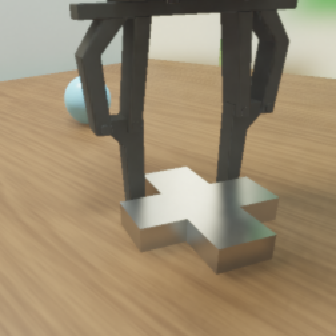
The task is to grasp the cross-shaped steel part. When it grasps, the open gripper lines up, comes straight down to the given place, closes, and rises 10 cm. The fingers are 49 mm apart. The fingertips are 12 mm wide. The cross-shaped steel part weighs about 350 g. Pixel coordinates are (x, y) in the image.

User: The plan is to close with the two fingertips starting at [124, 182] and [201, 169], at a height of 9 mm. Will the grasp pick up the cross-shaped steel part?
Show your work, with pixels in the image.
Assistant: Way in: clear.
The fingers overlap it by 4 mm from their tips.
Width at the pads: 27 mm
Once gripped, the pads press on it head-on.
Weight: about 350 g
Center of mass: [198, 211], 40 mm horizontally from the middle of where it's gripped
The pads can hold that.
Answer: Yes
